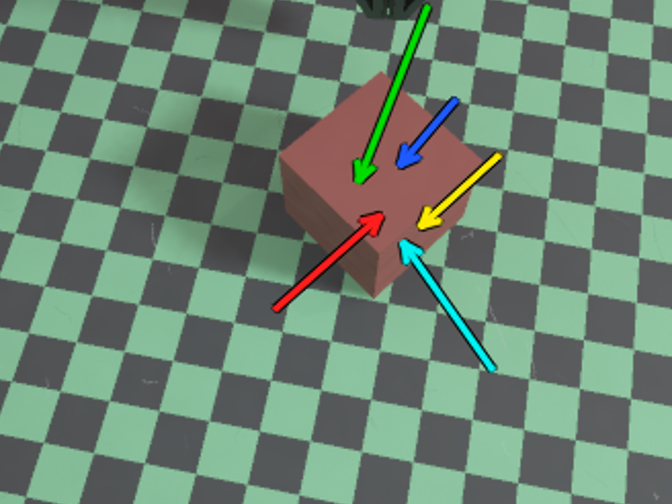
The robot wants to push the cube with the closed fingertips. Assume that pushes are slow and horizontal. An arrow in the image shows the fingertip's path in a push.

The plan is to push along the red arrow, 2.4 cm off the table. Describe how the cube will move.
It slides, and turns counterclockwise by about 30° (seen from above).
